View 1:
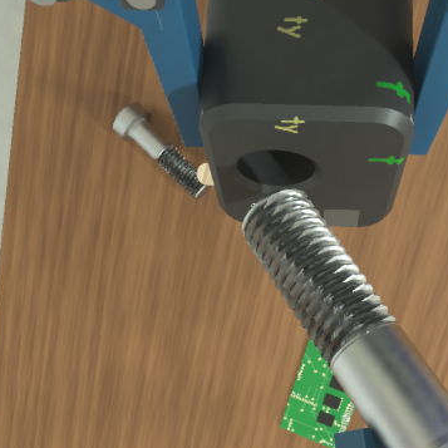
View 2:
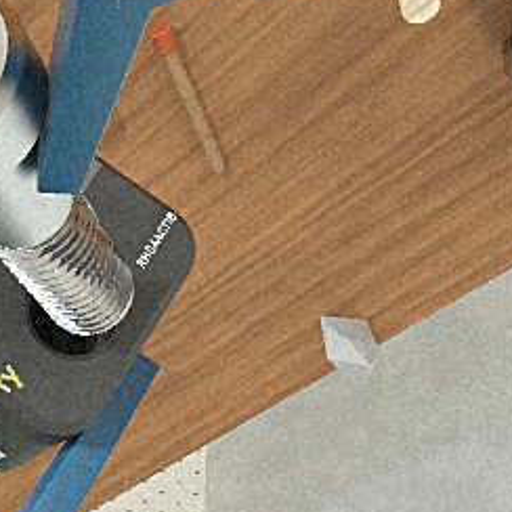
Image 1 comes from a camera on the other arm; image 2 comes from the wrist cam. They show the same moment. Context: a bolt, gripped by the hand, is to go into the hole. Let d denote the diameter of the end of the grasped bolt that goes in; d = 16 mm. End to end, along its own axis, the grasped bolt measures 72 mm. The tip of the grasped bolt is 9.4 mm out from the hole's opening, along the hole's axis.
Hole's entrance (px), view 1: [275, 173]
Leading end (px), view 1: [273, 214]
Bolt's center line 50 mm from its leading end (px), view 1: [407, 409]
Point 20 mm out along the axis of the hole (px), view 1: [272, 262]
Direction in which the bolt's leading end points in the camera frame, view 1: [-0.50, -0.77, 0.39]
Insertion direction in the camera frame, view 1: [0.03, -0.97, 0.25]
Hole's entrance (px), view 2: [75, 309]
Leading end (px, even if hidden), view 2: [91, 294]
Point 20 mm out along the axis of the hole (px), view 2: [108, 277]
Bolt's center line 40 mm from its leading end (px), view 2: [13, 187]
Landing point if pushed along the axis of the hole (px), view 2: [76, 309]
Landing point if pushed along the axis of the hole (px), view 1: [275, 173]
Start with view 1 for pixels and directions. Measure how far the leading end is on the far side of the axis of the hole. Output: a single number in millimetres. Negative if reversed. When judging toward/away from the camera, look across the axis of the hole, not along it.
0.2
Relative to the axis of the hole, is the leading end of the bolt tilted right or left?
Left
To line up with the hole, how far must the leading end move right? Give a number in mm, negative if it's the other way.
0.1
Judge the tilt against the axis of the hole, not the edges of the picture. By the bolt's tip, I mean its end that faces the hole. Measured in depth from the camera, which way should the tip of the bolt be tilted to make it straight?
Toward the camera
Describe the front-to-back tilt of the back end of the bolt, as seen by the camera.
Leaning toward the camera
